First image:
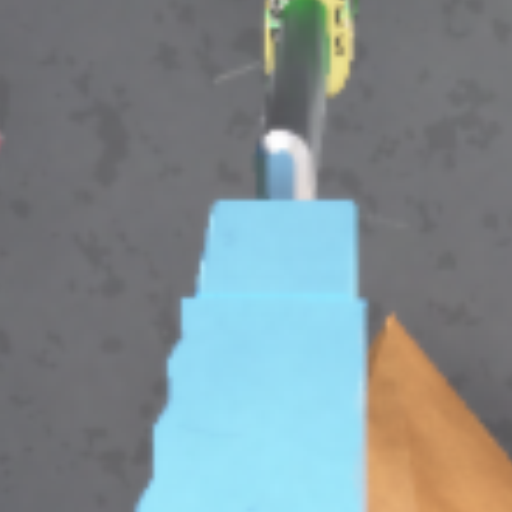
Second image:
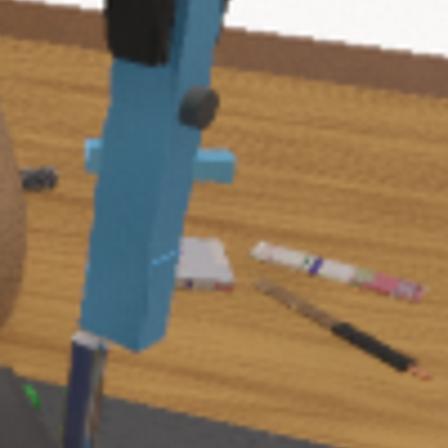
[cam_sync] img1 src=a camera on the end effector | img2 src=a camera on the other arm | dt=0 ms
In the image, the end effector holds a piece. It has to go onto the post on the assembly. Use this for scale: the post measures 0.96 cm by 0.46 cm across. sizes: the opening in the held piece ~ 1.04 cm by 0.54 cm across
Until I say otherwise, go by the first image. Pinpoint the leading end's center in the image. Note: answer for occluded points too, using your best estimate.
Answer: [286, 297]

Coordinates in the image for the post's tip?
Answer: [282, 192]

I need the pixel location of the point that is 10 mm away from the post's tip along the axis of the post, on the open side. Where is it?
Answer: [276, 231]

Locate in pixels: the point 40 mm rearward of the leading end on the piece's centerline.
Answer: [264, 500]

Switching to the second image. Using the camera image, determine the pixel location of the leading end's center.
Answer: [121, 333]

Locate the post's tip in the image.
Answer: [91, 337]

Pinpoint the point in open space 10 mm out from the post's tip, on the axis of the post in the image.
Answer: [96, 299]

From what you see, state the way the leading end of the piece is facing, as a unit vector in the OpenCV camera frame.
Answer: [-0.09, 0.85, 0.52]

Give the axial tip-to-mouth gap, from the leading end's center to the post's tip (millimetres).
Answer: 4.1 mm

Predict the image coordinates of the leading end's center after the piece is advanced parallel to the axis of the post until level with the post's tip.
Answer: [119, 348]

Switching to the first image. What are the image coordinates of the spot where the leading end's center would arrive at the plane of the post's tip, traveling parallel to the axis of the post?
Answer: [289, 280]

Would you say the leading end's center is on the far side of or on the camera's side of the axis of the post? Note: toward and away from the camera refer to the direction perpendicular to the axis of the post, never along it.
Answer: Far side

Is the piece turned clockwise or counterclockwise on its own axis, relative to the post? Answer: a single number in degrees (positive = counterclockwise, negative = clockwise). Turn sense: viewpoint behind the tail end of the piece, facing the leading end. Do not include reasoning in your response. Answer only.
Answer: -1.5

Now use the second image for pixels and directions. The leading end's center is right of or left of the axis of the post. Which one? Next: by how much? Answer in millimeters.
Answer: Right, 6.9 mm

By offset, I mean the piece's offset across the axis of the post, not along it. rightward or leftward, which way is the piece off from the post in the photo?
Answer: rightward
